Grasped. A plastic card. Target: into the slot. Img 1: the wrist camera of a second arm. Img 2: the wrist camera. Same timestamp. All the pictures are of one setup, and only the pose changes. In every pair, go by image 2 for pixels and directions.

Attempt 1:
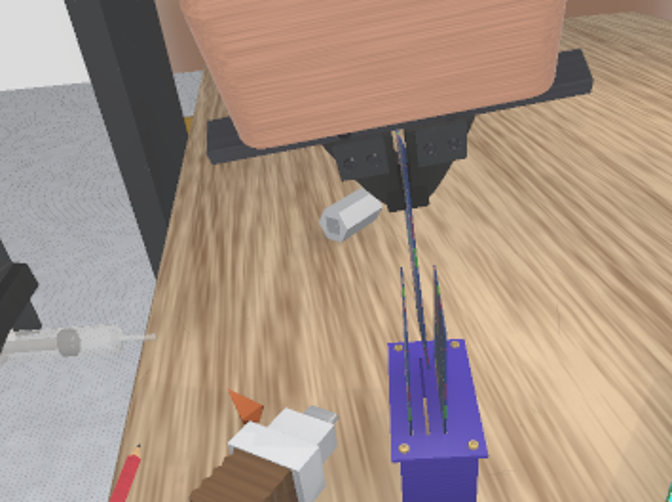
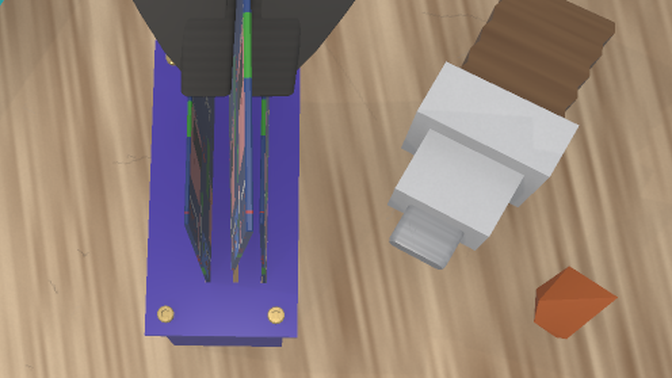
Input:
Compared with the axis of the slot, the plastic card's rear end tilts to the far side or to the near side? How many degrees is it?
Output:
Near side, 10.8°
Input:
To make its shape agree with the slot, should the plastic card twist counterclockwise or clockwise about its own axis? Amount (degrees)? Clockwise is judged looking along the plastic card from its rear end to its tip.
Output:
Clockwise, 1.8°
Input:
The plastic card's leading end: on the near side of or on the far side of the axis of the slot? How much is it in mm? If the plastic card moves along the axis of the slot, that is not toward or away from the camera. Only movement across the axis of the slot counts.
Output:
Near side, 2.8 mm
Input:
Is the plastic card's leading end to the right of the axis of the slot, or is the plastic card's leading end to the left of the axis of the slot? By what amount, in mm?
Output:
Left, 0.6 mm
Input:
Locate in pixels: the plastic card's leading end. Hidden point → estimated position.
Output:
(231, 151)

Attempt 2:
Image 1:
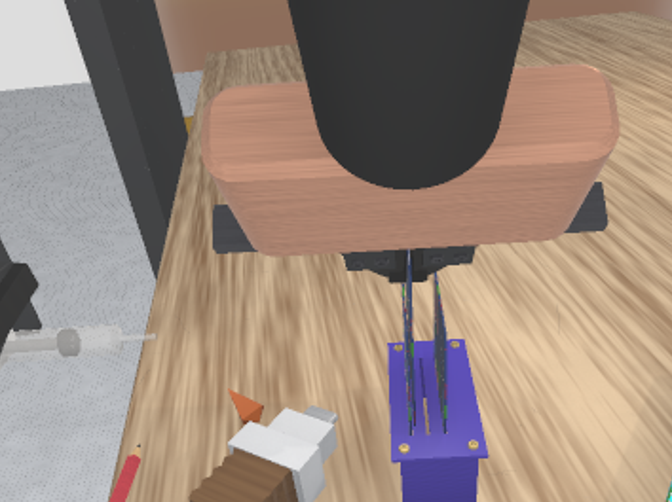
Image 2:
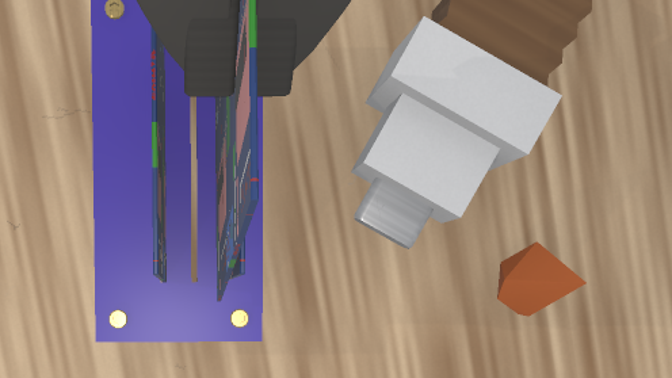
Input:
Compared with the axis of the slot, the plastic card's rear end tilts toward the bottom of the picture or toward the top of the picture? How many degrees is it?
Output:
Up, 8.0°
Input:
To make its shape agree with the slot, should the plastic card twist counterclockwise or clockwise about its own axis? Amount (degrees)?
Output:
0.0°
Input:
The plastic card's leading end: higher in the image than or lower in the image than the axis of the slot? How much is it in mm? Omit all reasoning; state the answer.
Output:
Lower, 5.1 mm
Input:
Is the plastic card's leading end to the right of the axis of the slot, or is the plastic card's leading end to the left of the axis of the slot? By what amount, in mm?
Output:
Right, 5.4 mm
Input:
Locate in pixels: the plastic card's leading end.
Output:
(217, 184)

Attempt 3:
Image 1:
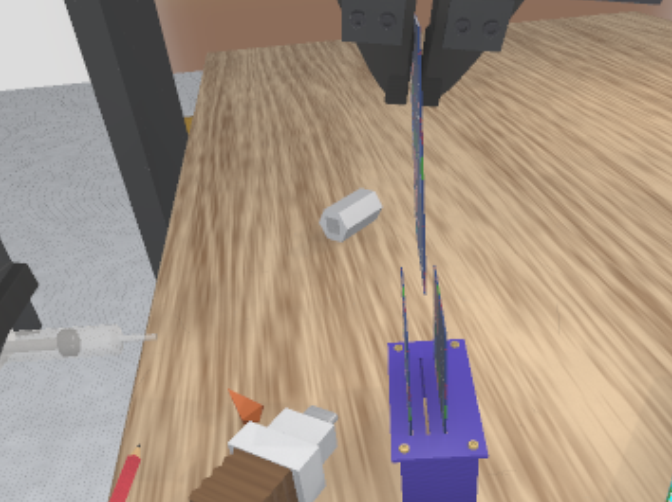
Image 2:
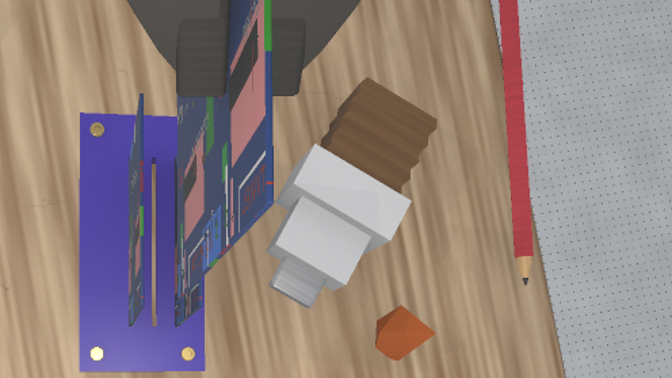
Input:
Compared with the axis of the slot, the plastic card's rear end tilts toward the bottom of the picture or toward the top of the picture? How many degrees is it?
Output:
0.0°
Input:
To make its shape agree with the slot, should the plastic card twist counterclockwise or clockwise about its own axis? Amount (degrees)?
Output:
0.0°
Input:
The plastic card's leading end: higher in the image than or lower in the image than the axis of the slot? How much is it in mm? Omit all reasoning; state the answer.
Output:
Lower, 0.2 mm
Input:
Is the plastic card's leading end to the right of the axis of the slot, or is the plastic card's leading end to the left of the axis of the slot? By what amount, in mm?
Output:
Right, 0.1 mm
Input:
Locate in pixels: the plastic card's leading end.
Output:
(179, 181)

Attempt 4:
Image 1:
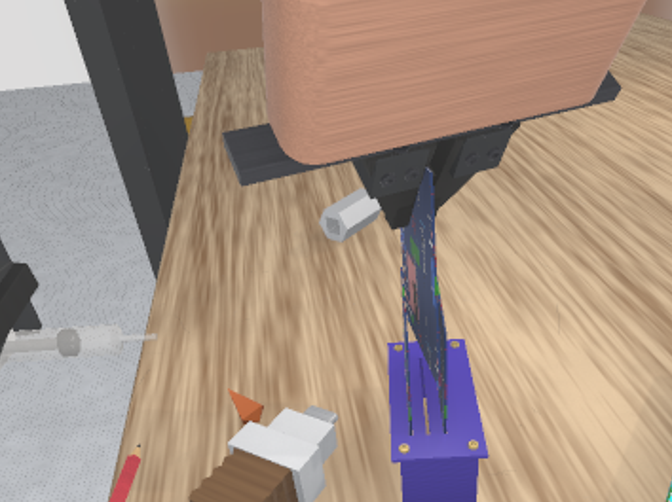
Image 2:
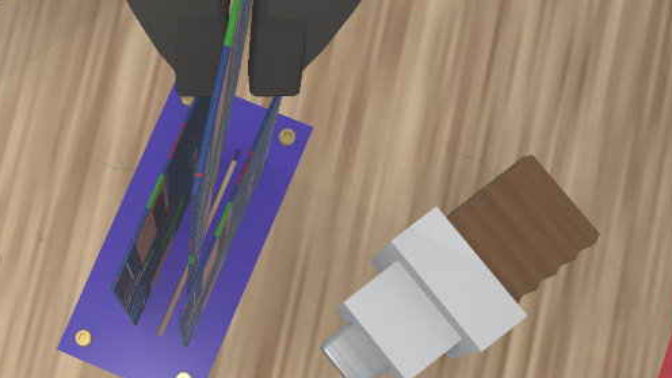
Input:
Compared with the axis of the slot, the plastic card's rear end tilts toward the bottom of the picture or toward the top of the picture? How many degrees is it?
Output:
Down, 1.3°
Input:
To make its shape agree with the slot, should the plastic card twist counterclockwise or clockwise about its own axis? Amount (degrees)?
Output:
Clockwise, 10.9°
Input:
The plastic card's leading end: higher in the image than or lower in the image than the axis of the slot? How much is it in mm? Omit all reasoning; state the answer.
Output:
Higher, 6.2 mm
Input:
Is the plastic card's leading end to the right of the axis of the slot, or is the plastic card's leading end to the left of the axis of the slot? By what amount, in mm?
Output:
Right, 3.2 mm
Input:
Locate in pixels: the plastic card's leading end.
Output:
(213, 184)
